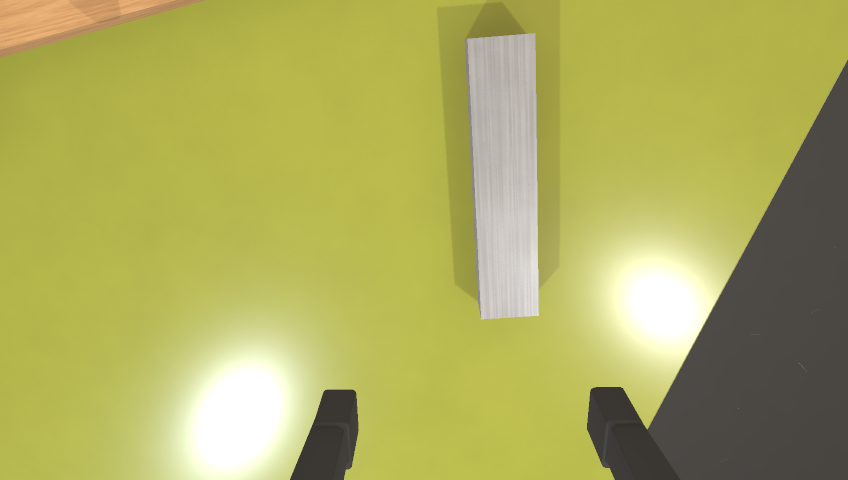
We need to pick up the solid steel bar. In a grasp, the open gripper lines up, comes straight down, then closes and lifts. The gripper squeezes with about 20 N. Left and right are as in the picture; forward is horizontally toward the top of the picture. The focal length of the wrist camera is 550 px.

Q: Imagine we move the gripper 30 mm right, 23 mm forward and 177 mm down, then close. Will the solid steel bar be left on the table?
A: No.

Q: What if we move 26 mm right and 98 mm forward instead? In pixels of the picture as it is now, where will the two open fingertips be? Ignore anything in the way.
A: [463, 13] and [759, 7]

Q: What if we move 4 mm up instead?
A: [356, 419] and [591, 417]

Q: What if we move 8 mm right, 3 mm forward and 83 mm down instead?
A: [402, 279] and [552, 277]

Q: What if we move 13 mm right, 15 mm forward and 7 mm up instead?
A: [405, 374] and [655, 372]

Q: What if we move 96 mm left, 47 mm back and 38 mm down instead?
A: [108, 455] and [277, 454]

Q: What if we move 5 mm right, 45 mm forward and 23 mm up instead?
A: [362, 292] and [668, 288]

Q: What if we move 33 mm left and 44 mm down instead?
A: [277, 331] and [456, 329]
